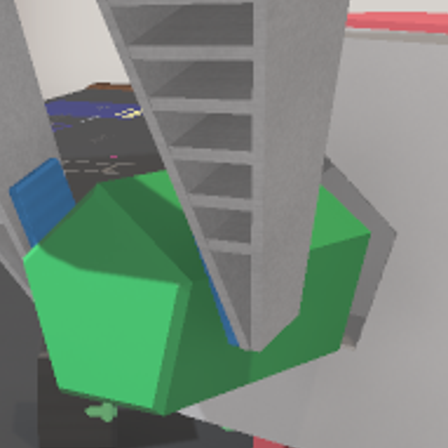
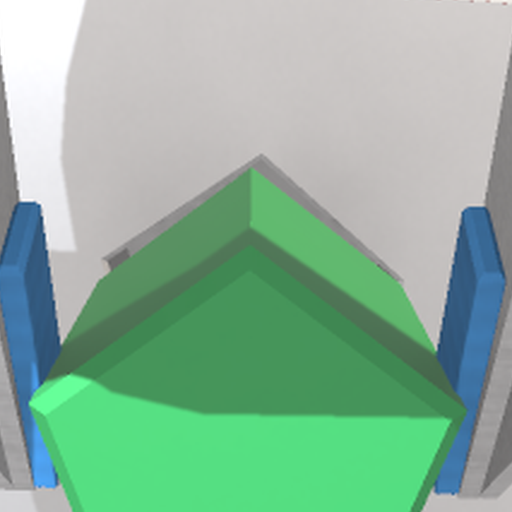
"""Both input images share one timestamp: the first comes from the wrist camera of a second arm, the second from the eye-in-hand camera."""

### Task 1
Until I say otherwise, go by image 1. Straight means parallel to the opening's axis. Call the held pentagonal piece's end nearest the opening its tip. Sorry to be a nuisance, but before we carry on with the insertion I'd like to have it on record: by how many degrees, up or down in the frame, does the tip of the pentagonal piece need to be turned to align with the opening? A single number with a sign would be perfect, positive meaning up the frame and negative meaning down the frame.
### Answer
-2°

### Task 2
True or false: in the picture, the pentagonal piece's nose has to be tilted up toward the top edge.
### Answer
False

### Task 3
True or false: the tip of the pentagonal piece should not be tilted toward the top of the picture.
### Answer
True

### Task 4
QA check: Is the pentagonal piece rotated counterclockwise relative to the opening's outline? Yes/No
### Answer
Yes

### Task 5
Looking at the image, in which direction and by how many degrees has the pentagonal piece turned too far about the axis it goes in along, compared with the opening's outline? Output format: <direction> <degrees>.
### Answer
counterclockwise 3
